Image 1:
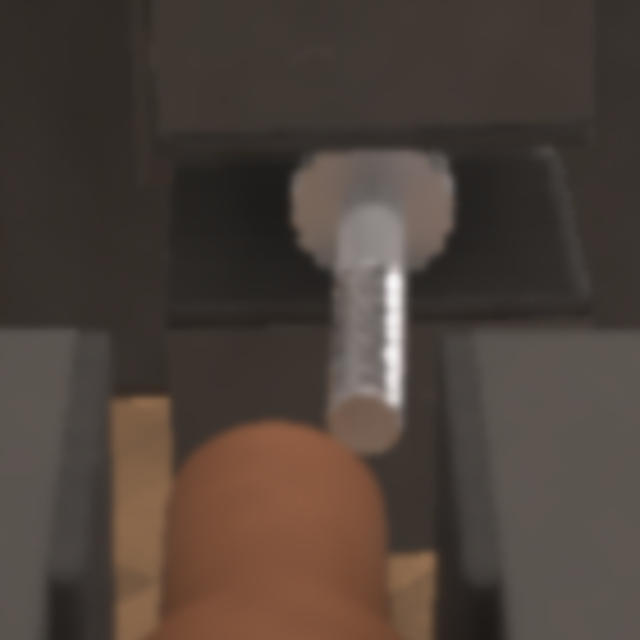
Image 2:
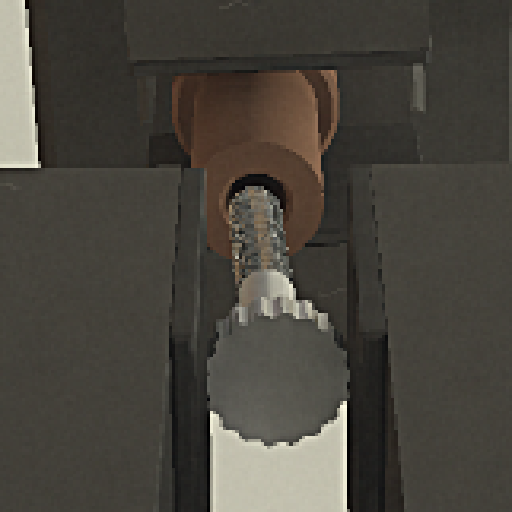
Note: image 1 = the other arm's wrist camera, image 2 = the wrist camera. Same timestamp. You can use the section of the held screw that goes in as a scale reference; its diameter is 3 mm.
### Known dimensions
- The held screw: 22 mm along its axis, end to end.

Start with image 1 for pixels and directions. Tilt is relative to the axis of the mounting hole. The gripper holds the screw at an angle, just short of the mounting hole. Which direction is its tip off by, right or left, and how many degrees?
Left, 2 degrees
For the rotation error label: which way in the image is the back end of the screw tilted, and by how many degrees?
Right, 2°
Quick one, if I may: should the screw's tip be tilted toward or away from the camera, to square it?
Toward
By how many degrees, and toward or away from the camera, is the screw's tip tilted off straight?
3 degrees, away from the camera.
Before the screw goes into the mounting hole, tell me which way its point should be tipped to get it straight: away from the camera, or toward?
Toward
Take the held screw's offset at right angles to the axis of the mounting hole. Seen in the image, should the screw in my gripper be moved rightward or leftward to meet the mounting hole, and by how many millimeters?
Leftward, 3.5 mm
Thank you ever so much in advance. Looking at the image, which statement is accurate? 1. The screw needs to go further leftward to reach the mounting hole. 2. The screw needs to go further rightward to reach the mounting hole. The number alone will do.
1
